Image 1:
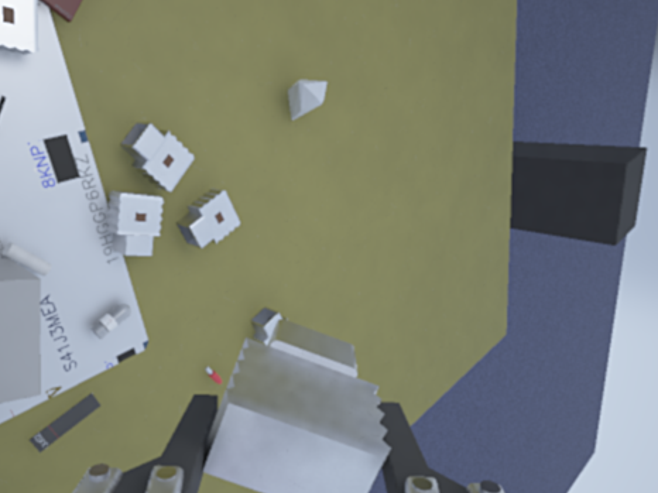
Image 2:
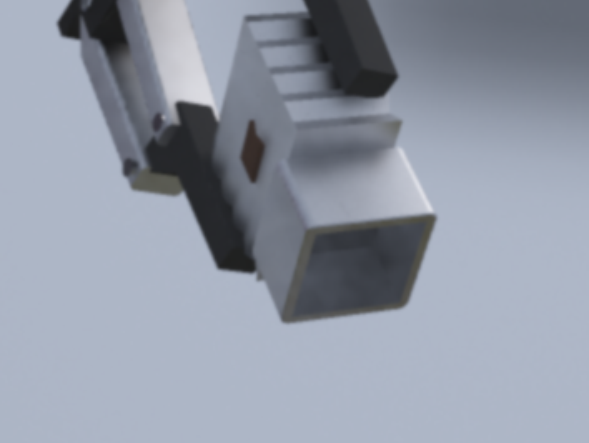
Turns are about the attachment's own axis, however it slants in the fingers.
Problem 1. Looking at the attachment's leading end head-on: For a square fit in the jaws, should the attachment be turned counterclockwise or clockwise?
clockwise
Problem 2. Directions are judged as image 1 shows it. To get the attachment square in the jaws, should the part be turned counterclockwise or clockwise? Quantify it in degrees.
counterclockwise, 18 degrees
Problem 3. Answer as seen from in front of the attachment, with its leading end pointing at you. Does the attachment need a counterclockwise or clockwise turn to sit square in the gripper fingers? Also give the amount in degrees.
clockwise, 18 degrees
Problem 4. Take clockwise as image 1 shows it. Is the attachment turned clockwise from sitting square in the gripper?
yes
